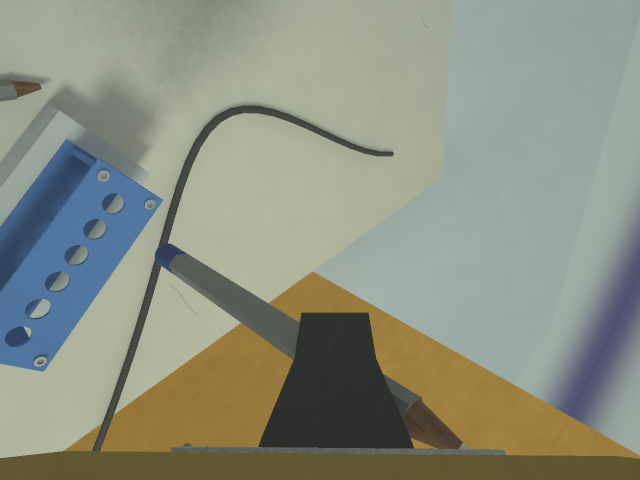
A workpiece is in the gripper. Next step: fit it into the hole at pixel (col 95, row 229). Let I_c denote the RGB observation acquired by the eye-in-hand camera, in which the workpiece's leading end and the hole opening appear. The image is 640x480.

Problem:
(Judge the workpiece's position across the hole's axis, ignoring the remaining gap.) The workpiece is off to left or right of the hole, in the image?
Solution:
Right
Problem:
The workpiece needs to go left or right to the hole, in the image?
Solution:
Left
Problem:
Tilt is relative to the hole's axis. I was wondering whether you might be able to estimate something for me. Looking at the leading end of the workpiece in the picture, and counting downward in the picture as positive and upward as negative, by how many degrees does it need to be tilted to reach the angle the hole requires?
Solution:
-5°
